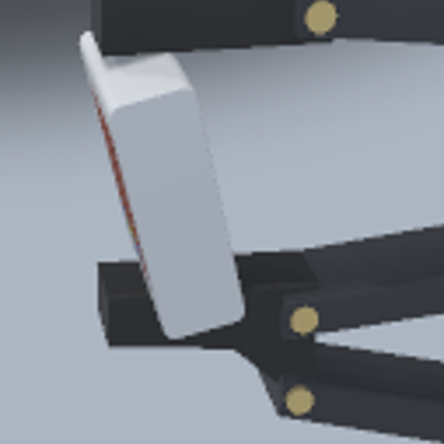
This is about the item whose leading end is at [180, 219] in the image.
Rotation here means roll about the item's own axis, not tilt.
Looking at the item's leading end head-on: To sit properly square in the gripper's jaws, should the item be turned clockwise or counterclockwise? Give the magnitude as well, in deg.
13° clockwise

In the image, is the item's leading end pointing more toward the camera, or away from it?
toward
